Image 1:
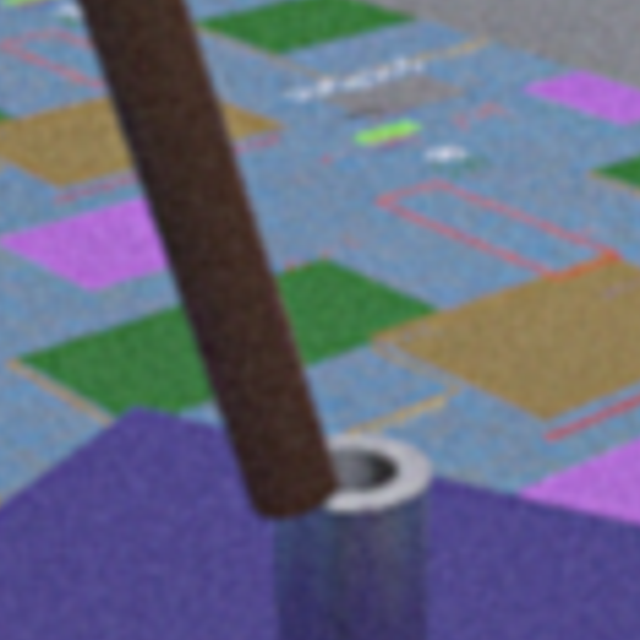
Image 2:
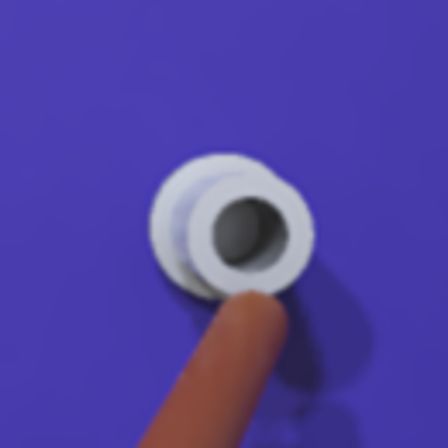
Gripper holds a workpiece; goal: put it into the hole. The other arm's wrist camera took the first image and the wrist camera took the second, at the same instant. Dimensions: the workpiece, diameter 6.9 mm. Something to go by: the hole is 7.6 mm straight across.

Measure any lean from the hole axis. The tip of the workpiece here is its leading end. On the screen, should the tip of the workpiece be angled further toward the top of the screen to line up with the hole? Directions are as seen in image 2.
No
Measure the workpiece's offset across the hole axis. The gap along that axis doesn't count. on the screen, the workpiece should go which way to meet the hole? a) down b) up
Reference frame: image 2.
b
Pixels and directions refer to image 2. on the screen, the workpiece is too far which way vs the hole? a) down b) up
a
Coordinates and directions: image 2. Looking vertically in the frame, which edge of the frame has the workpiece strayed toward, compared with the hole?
The bottom edge
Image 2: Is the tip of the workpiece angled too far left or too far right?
Too far right
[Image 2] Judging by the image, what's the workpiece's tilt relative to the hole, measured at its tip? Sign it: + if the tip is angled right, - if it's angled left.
12°
